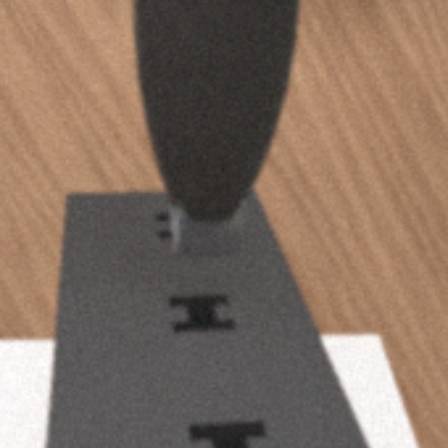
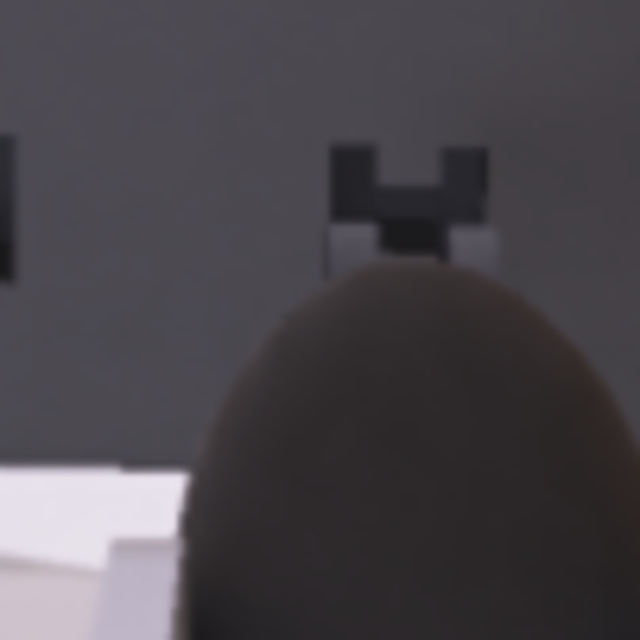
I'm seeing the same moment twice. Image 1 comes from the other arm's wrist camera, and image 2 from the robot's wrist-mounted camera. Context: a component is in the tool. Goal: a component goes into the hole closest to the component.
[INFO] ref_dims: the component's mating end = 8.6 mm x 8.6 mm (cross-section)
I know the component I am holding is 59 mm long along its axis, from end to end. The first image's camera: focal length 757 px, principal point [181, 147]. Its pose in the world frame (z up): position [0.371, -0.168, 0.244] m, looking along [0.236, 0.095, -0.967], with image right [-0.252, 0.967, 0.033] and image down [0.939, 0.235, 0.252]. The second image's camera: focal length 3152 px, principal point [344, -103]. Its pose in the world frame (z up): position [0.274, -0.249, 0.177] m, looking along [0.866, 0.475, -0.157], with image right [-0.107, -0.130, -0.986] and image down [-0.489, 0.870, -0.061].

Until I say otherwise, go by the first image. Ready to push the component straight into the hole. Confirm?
Yes. It's lined up and straight, so slide it straight in.
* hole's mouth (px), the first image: [201, 312]
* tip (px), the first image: [204, 242]
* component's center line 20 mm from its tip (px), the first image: [210, 105]
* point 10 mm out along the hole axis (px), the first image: [204, 252]
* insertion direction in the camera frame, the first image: [-0.03, 0.92, 0.38]
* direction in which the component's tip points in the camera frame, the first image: [-0.03, 0.92, 0.38]
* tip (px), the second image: [410, 300]
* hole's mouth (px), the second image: [406, 219]
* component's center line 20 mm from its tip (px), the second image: [416, 467]
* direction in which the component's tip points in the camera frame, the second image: [0.01, -0.26, 0.96]
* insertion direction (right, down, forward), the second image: [0.00, -0.26, 0.96]
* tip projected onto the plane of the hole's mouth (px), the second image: [406, 220]
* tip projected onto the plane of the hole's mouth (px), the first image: [201, 312]
